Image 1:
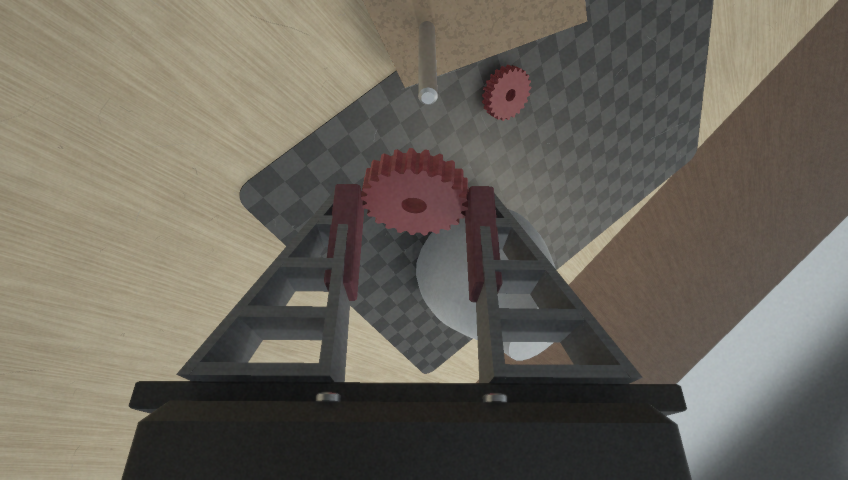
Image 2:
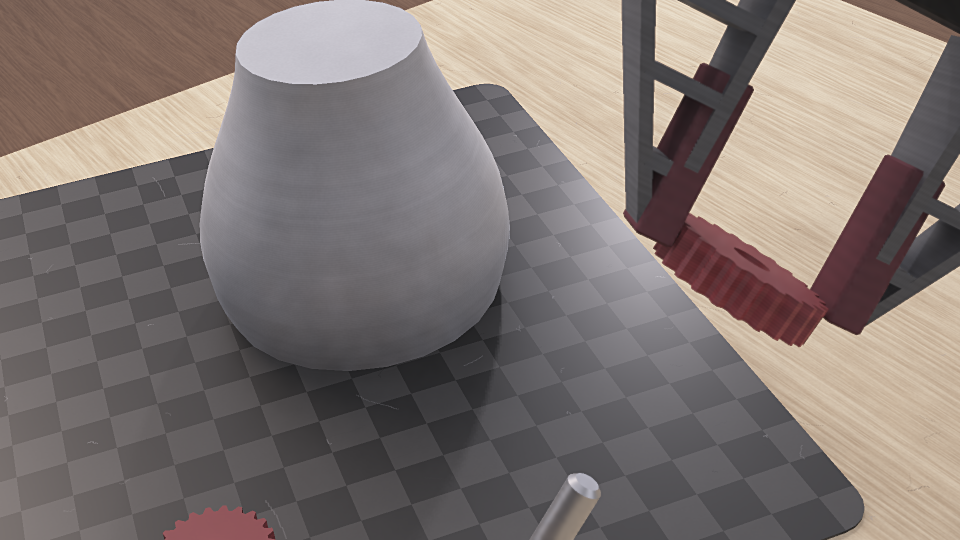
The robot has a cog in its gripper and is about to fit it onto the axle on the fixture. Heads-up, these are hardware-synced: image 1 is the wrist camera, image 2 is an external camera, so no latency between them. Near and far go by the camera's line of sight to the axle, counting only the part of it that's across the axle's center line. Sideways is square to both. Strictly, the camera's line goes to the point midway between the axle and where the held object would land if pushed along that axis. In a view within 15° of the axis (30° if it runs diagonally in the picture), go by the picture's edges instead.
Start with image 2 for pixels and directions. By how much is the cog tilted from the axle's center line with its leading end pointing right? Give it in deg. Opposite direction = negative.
-2.1
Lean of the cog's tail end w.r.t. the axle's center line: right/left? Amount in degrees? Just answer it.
2.1 deg right
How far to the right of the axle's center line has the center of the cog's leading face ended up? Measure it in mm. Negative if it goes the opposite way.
3.7
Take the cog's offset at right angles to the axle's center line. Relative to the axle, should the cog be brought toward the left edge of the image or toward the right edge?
It should be brought toward the left edge.
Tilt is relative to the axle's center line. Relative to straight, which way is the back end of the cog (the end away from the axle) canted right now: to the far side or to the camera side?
Far side
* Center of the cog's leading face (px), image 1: (416, 185)
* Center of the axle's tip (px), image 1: (427, 98)
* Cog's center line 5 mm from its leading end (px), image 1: (414, 198)
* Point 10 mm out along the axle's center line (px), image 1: (428, 114)
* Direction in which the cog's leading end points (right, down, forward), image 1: [0.08, -0.84, 0.54]
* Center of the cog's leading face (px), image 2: (727, 294)
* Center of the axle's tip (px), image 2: (587, 481)
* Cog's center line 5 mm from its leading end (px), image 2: (743, 272)
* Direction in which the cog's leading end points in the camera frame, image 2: [-0.51, 0.82, 0.25]
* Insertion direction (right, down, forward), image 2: [-0.44, 0.82, 0.37]
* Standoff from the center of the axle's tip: 46.1 mm
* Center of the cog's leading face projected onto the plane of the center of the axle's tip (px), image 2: (605, 489)
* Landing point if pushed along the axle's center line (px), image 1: (417, 97)
